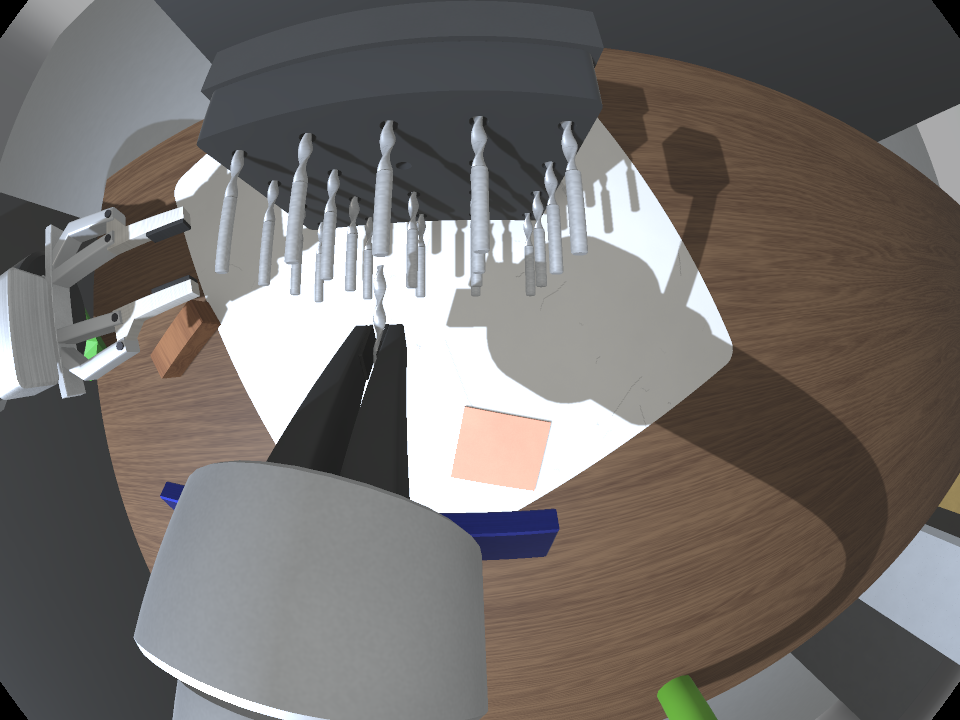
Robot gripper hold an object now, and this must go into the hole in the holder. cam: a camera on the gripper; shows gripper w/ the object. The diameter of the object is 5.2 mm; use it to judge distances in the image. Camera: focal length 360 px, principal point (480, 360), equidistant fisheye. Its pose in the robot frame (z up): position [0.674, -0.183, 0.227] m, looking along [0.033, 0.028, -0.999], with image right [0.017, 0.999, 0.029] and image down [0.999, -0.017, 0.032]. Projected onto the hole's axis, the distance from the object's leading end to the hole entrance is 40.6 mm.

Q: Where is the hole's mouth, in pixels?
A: (403, 165)
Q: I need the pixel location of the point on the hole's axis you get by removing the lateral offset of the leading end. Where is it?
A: (399, 260)
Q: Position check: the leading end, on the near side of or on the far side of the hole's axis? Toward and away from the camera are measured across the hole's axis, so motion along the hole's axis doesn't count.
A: far side
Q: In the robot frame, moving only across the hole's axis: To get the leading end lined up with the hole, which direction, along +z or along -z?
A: +z
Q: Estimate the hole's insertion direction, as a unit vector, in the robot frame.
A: [-1.00, 0.00, 0.00]
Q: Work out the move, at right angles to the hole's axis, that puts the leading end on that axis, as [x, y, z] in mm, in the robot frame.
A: [0.0, 9.5, 7.9]
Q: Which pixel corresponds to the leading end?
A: (380, 266)
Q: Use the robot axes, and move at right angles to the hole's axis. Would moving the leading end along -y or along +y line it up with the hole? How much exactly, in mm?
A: 9.5 mm +y
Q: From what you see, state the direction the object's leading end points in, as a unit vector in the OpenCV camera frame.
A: [-0.02, -1.00, -0.02]
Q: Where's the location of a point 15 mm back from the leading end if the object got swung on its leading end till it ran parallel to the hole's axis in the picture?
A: (379, 303)
